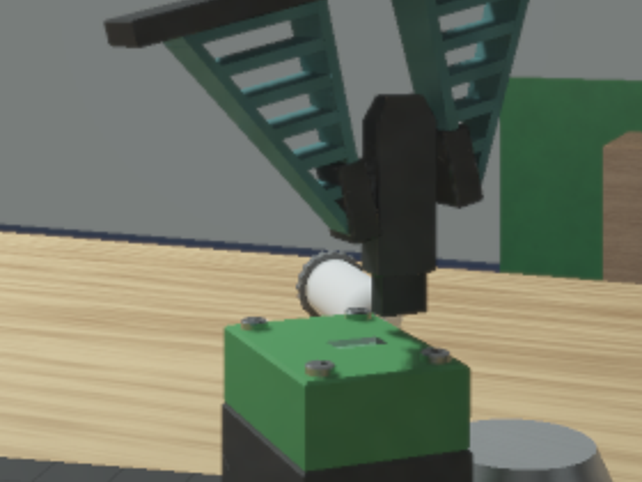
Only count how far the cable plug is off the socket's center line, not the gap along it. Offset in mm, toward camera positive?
-13.0 mm
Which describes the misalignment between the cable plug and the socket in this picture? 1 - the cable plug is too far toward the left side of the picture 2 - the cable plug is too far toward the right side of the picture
2
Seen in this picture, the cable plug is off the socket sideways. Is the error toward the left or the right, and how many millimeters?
Toward the right, 9.4 mm
